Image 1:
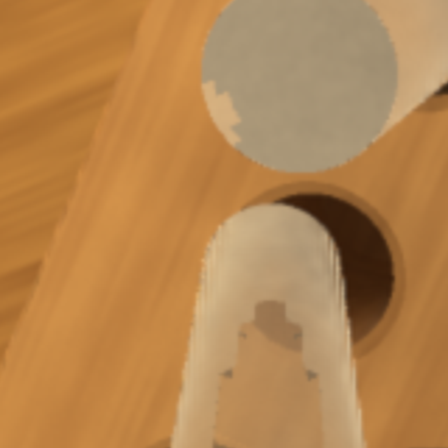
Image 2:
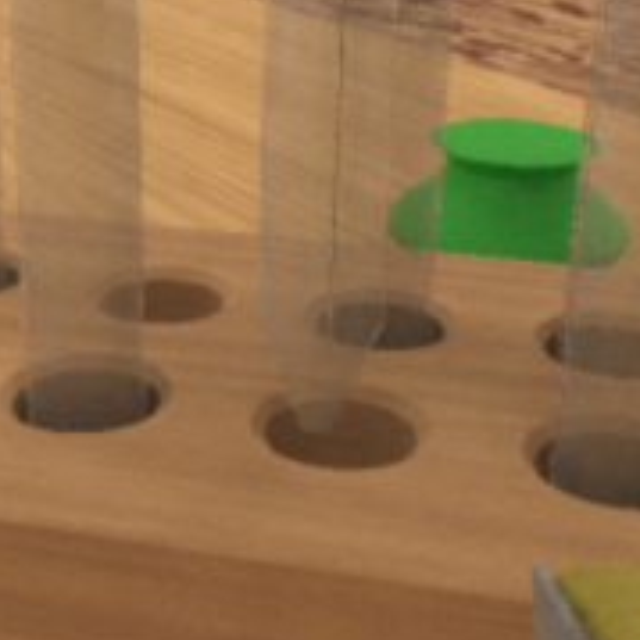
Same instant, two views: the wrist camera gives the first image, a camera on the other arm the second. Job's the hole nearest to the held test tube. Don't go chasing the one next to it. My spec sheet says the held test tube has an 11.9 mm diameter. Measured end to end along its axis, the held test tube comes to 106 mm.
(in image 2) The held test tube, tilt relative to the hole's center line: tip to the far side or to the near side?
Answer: near side
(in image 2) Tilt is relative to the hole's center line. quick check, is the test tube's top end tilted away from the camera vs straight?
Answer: yes
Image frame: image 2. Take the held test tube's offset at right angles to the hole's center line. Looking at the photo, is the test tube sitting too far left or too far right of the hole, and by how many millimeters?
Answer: Too far left, 2.3 mm
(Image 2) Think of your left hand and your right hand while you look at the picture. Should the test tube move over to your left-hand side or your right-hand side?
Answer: It should move over to the right-hand side.
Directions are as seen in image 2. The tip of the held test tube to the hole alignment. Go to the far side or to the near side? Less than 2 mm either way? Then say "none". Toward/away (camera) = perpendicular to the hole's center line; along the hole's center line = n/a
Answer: far side
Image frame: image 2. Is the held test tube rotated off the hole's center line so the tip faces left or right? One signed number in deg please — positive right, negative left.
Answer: 1
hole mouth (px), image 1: (310, 276)
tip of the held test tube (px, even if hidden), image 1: (272, 244)
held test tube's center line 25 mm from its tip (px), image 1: (270, 314)
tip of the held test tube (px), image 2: (316, 428)
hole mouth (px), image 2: (340, 423)
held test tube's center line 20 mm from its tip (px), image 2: (323, 221)
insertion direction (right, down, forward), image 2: [-0.02, 0.93, 0.37]
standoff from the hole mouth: 1.5 mm
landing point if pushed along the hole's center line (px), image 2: (316, 442)
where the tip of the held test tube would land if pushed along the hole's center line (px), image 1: (275, 241)
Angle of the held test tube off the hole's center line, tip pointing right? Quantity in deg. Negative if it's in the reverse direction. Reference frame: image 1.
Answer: -12
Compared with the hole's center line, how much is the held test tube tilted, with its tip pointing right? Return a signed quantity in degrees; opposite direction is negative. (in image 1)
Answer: -12
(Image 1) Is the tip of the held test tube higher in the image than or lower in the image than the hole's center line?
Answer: higher
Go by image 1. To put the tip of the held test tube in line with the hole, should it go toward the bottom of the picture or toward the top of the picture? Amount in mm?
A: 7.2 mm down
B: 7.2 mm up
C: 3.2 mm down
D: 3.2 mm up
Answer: C
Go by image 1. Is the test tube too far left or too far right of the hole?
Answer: left
